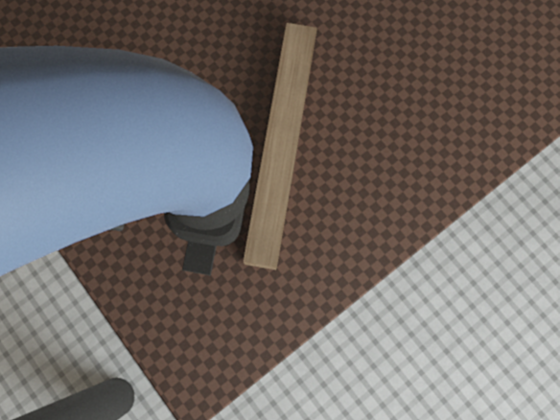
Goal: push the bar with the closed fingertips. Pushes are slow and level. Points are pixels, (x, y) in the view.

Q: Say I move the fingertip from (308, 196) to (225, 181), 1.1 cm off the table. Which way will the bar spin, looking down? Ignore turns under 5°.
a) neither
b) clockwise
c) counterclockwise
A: b
